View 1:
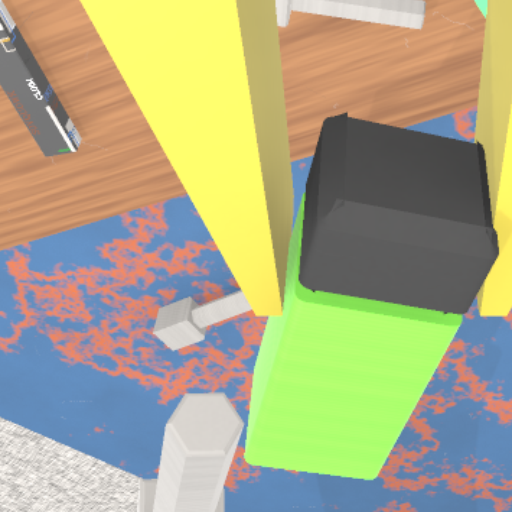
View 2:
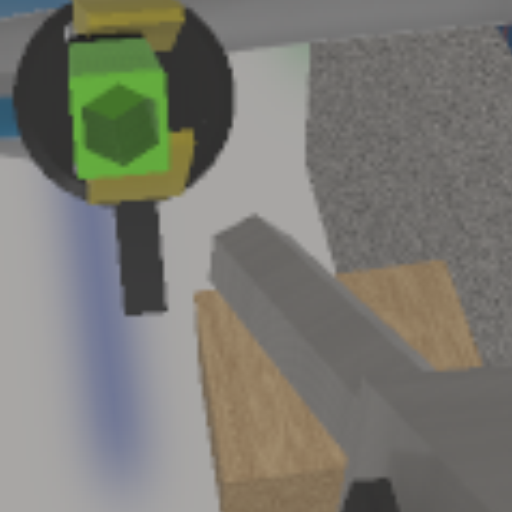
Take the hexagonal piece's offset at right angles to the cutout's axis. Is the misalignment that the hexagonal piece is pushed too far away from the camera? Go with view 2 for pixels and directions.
Yes

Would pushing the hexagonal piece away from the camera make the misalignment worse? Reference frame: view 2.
Yes

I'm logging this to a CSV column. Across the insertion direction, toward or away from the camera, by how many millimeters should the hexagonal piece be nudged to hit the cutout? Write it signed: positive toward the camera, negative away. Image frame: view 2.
16.0

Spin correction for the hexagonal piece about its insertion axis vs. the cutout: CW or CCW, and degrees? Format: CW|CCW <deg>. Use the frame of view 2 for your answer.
CCW 9

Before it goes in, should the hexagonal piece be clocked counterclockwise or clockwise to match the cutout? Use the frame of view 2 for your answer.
counterclockwise

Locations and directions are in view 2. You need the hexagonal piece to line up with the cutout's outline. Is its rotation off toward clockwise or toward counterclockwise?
It's off toward clockwise.

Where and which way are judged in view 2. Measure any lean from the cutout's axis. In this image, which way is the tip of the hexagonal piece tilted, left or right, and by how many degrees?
Left, 8 degrees

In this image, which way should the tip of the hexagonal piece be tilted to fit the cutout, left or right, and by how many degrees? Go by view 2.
Right, 8 degrees

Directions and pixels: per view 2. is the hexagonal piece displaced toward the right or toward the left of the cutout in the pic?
toward the right

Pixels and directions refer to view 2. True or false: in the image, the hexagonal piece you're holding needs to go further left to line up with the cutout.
True

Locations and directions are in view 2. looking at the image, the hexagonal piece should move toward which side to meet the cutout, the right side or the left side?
the left side
